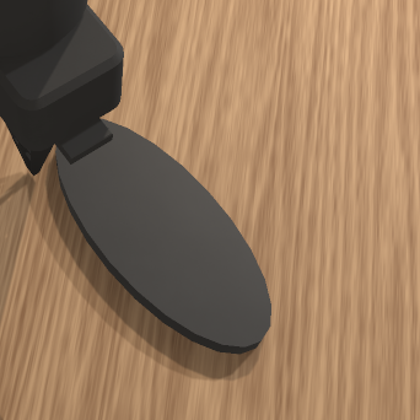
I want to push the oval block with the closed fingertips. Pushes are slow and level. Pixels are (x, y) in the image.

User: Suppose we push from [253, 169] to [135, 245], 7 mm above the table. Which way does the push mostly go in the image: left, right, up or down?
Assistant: left

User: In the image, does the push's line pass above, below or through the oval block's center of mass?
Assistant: Through it

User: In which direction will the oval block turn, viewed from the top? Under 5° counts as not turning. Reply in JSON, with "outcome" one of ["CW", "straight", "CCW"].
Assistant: {"outcome": "straight"}
